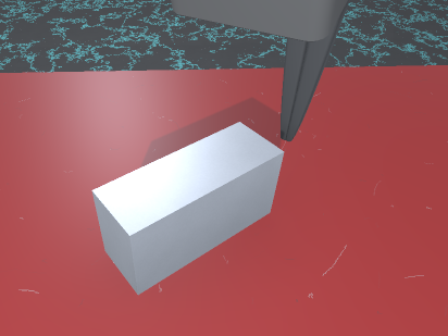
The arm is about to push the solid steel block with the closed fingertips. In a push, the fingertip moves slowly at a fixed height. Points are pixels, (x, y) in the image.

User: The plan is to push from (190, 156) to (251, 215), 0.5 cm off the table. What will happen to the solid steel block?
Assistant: It slides, and turns clockwise by about 40° (seen from above).
